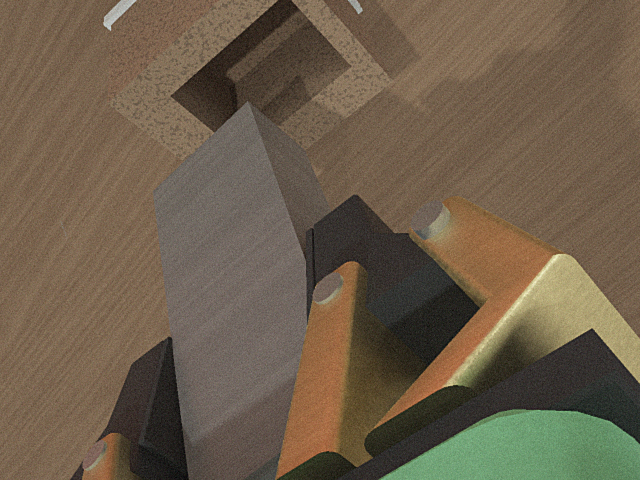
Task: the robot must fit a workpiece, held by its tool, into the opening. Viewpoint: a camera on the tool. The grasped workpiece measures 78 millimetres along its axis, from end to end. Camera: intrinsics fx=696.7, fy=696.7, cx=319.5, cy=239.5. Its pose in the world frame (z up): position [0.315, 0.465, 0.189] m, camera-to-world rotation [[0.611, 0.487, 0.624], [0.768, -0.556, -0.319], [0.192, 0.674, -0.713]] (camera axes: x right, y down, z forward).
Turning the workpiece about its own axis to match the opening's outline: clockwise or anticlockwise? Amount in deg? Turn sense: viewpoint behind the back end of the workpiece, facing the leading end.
clockwise, 1 deg
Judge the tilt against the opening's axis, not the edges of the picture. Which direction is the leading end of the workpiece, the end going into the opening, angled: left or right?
left
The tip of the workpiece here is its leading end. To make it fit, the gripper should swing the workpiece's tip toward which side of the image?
Right
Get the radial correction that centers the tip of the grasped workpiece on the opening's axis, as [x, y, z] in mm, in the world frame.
[0.0, 13.5, 0.0]
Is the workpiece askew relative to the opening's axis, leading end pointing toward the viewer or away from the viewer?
away
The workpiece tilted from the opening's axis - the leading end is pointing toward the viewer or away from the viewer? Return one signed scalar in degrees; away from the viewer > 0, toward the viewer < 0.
2
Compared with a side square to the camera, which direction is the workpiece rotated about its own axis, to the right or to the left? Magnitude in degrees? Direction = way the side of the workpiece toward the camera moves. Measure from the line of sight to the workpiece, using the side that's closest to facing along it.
left, 32 deg
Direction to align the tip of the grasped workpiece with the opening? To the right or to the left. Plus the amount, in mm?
right, 11 mm
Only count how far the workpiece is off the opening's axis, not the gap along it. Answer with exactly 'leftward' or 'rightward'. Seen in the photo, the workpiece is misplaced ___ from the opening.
leftward
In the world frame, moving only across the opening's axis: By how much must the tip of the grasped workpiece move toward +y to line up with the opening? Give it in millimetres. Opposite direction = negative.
14
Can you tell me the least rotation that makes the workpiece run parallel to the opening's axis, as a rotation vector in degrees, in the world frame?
[4, 0, 0]
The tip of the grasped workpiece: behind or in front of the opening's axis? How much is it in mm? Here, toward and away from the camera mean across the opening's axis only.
behind, 7 mm
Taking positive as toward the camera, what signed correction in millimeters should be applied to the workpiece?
+7 mm
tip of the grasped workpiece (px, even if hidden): (228, 168)
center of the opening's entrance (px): (261, 81)
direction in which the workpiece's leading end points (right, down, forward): [-0.25, -0.63, 0.74]
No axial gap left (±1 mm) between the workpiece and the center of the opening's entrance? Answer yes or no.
no
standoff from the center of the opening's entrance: 21 mm
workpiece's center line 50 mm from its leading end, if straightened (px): (258, 346)
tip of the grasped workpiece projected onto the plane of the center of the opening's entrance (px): (220, 116)
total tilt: 4 deg
